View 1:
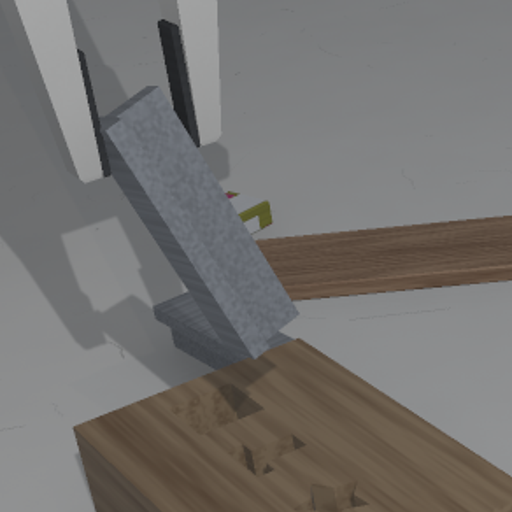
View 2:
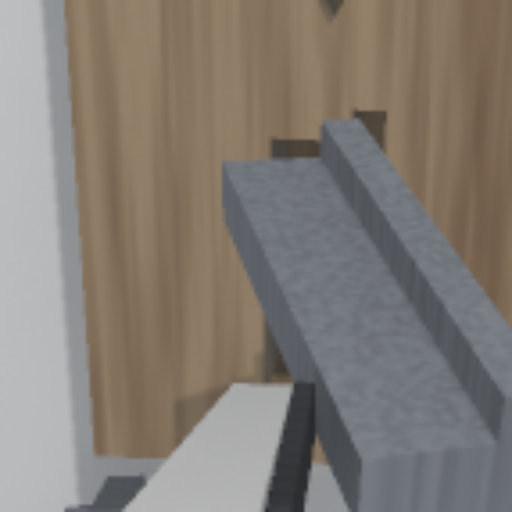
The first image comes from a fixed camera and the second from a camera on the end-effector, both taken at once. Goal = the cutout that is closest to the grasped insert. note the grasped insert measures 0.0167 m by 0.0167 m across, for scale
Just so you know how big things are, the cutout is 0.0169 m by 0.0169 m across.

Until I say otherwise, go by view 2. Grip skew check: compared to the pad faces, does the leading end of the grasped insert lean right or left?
left
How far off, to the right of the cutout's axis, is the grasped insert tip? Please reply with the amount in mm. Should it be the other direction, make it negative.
-2.6
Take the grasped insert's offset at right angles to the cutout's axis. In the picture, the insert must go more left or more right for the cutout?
More right
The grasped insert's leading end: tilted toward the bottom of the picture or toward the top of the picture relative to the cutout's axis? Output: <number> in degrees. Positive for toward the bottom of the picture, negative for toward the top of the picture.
-13
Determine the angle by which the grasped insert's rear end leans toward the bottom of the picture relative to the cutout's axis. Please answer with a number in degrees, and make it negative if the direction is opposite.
+13
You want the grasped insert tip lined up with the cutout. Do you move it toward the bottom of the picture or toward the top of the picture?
down
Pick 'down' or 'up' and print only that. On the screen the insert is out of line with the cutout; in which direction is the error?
up
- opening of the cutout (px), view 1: [270, 451]
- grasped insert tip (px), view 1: [266, 332]
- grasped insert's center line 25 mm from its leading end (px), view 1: [211, 245]
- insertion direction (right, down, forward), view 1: [0.10, 0.81, 0.57]
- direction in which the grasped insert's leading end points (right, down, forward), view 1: [0.46, 0.73, 0.51]
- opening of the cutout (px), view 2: [327, 166]
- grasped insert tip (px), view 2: [290, 186]
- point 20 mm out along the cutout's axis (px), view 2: [319, 195]
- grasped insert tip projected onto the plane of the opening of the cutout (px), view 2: [308, 138]
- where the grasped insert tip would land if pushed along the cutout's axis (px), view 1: [288, 453]
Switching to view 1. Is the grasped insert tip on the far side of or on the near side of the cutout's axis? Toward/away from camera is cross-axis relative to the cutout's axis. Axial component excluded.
near side
